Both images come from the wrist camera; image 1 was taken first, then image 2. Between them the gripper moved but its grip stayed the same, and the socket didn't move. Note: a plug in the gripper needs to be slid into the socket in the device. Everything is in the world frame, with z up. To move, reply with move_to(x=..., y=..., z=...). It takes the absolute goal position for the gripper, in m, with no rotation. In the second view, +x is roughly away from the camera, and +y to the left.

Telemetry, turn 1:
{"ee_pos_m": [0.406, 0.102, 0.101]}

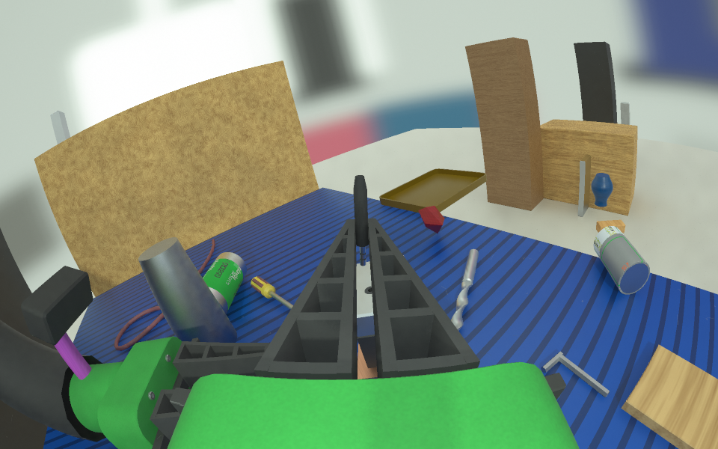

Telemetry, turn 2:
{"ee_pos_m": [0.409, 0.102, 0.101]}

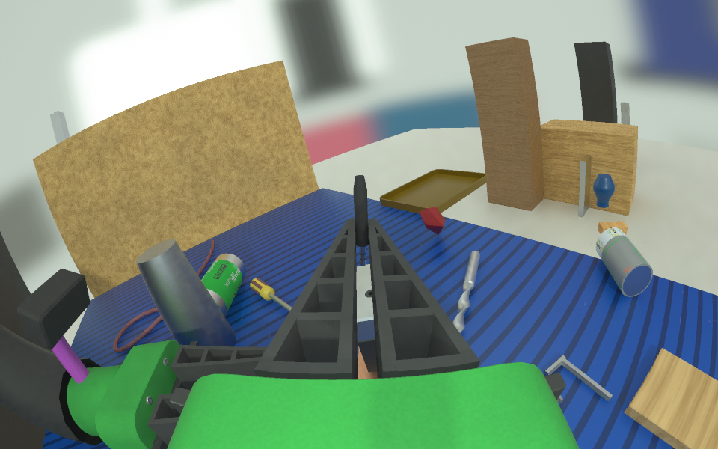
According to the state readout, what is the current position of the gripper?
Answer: [0.409, 0.102, 0.101]
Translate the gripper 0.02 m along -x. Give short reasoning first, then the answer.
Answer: Now at [0.409, 0.102, 0.101]
Move by [-0.020, 0.000, 0.000]
x: 0.409 - 0.020 = 0.389
y: 0.102 + 0.000 = 0.102
z: 0.101 + 0.000 = 0.101
Answer: move_to(x=0.389, y=0.102, z=0.101)
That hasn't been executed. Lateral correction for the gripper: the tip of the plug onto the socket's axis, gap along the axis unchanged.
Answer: move_to(x=0.413, y=0.103, z=0.101)
